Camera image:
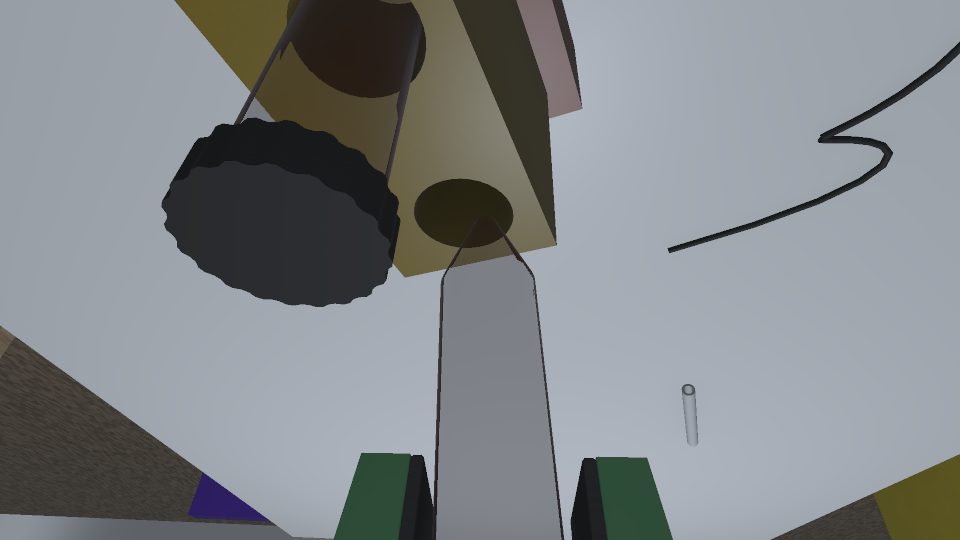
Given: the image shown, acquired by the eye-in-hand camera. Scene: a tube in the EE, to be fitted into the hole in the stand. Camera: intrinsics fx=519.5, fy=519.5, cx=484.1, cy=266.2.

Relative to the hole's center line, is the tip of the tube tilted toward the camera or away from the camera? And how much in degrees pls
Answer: away, 1°

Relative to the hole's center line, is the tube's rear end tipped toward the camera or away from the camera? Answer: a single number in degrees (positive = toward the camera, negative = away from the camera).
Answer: 1

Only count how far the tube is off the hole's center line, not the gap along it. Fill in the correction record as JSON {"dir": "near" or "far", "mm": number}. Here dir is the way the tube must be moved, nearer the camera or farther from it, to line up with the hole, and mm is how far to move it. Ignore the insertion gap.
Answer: {"dir": "near", "mm": 1.8}
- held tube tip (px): (485, 223)
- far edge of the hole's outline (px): (462, 247)
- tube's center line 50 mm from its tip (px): (493, 429)
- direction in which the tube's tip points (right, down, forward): [-0.03, -0.77, 0.63]
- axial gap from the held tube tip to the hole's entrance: 0.3 mm
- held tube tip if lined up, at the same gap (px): (463, 216)
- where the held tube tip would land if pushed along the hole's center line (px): (485, 222)
